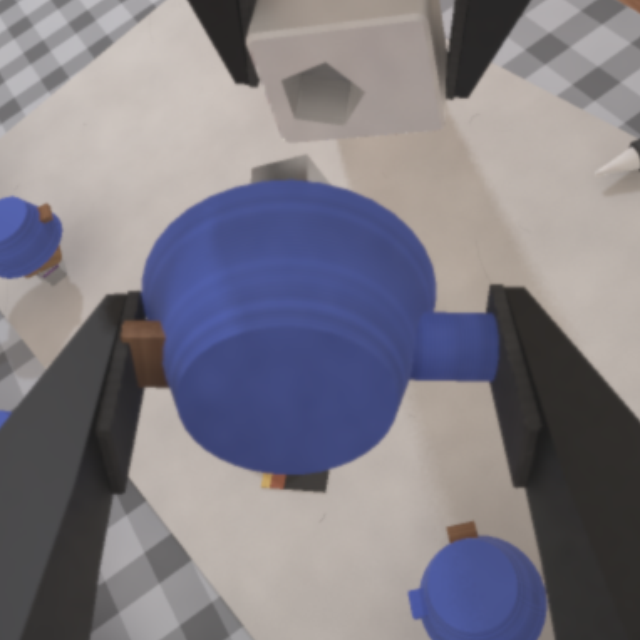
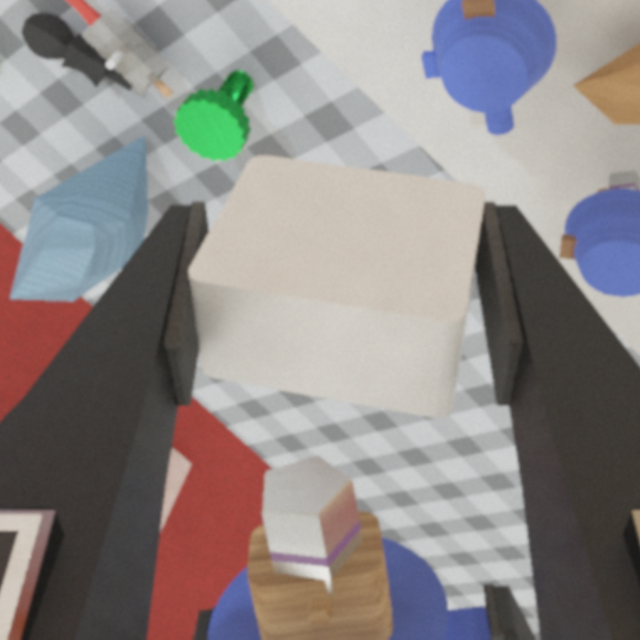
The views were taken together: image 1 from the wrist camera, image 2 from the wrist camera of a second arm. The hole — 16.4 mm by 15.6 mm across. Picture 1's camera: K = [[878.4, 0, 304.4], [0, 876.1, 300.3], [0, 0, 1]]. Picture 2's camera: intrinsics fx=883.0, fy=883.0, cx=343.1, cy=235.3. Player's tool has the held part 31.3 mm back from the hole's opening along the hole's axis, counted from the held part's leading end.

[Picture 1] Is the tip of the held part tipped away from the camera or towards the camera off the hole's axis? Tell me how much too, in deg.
Away, 16 deg

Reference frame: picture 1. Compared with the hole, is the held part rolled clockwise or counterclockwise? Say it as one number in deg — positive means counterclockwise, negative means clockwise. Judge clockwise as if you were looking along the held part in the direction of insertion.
-15

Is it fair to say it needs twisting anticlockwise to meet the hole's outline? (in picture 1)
Yes

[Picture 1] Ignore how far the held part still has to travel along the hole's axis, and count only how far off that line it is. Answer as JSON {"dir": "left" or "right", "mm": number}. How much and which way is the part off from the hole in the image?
{"dir": "left", "mm": 2.3}

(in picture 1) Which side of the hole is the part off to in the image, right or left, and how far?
Left, 2.3 mm

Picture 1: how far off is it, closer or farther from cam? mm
closer, 6.9 mm

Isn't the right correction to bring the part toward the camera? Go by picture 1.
No
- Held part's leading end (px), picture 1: (291, 191)
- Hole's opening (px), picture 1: (322, 96)
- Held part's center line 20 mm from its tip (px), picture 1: (289, 264)
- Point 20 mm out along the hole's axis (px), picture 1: (308, 171)
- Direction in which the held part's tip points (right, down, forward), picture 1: [0.00, -0.65, 0.76]
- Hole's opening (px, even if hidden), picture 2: (309, 313)
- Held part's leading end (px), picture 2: (303, 484)
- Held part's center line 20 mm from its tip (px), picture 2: (320, 578)
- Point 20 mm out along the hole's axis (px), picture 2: (310, 404)
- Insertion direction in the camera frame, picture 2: [0.01, -0.78, -0.63]
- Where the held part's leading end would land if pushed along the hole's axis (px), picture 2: (299, 349)
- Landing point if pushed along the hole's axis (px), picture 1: (315, 67)

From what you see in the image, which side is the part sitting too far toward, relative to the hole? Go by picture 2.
The left

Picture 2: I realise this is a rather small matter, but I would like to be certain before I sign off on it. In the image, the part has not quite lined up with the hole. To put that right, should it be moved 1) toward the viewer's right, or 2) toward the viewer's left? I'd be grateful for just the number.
1
